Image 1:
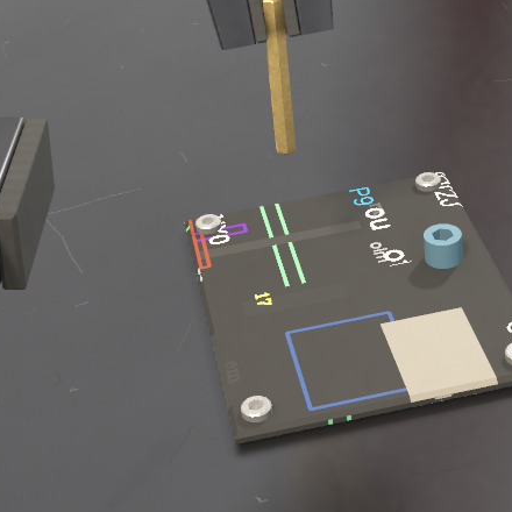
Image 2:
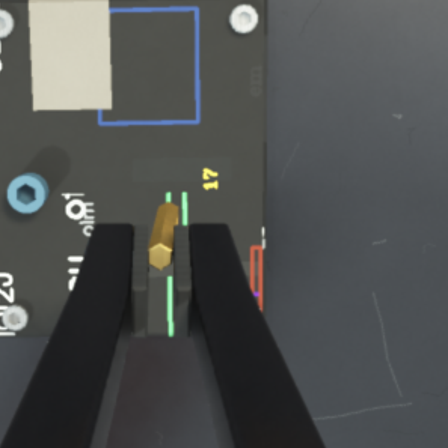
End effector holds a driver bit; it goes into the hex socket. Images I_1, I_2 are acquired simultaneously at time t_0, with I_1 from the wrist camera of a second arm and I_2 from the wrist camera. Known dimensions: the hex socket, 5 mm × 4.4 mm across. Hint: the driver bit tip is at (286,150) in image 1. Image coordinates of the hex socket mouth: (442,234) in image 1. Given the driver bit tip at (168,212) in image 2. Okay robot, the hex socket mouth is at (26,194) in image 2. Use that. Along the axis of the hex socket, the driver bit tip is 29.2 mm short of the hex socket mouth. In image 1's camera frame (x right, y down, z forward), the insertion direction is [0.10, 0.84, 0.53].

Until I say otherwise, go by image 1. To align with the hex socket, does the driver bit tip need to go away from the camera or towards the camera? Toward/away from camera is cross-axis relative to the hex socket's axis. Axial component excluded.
away
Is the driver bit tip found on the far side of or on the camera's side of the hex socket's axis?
camera's side
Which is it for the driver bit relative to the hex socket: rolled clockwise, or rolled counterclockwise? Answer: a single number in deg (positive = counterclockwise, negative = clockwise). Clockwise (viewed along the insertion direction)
-1
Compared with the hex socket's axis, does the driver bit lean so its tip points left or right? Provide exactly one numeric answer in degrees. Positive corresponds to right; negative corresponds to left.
-1
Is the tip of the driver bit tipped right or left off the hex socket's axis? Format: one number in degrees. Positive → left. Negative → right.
1
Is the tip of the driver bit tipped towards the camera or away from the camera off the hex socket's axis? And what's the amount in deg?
4° towards
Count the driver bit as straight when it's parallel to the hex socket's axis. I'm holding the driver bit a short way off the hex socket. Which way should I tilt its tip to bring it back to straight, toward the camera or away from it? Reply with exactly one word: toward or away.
away
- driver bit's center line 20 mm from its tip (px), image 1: (277,63)
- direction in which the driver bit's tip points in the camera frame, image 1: [0.08, 0.88, 0.47]
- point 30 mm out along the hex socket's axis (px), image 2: (0,214)
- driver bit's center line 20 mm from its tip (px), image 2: (163,236)
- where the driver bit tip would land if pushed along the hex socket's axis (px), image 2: (170,192)
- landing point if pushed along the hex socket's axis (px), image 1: (299,262)
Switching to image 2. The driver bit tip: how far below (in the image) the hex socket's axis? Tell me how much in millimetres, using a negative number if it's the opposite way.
0
